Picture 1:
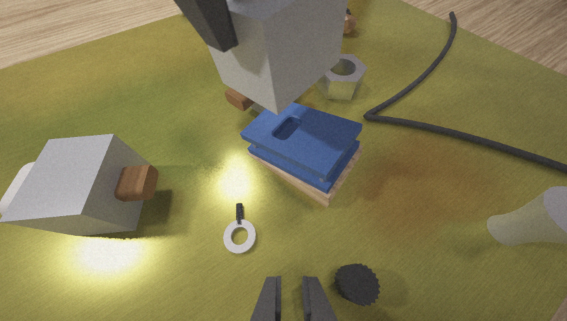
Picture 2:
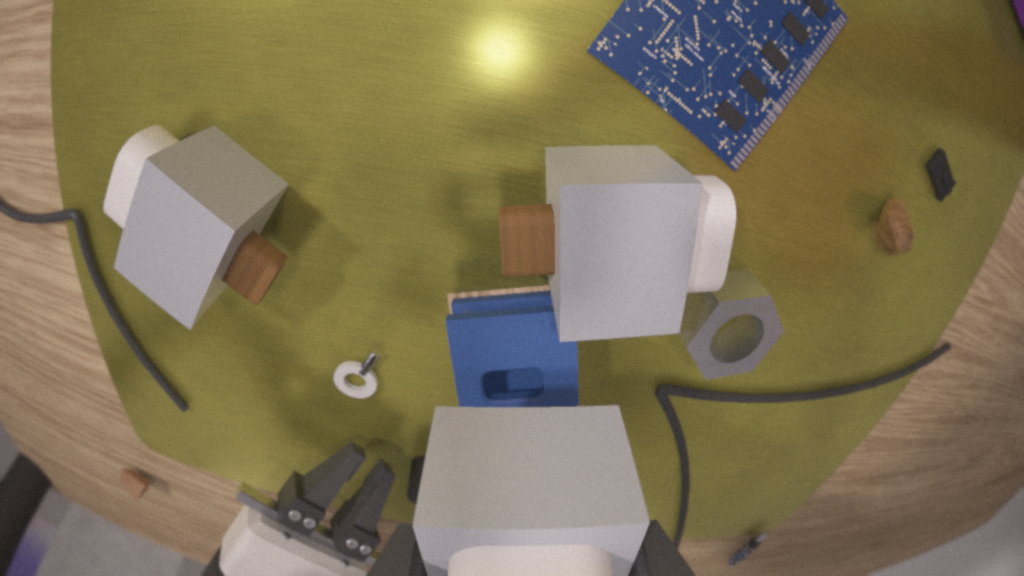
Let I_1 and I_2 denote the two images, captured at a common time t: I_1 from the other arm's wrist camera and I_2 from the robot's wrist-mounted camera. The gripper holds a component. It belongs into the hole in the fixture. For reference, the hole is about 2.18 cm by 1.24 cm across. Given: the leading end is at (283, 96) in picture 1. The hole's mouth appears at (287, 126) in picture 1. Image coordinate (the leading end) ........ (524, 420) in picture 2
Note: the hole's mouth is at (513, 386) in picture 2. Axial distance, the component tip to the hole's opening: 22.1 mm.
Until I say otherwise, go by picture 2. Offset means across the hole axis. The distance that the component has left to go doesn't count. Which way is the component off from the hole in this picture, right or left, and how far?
Right, 3 mm

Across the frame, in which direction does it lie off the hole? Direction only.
right

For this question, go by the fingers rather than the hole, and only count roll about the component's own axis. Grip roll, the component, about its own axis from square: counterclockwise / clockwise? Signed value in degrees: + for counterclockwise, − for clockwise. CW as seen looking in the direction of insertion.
0

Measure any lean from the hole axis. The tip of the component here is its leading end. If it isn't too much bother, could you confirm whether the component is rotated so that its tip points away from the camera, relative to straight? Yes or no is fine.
No

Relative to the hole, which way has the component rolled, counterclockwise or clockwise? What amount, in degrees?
Clockwise, 5°

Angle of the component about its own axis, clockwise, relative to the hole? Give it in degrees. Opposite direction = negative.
5
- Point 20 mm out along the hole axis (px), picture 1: (281, 102)
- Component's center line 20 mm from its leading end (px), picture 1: (280, 65)
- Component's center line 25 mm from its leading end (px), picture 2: (526, 481)
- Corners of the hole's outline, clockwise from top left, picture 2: (481, 373), (542, 368), (544, 398), (485, 402)
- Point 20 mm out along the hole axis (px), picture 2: (514, 418)
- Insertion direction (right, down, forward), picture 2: [-0.01, -0.32, 0.95]
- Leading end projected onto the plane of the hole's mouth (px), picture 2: (523, 385)
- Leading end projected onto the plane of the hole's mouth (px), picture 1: (290, 123)

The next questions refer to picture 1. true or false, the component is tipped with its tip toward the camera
false

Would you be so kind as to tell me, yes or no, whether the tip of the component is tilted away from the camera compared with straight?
Yes

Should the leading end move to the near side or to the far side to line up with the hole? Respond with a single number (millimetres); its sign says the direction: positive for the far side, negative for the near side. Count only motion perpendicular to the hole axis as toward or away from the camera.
-3
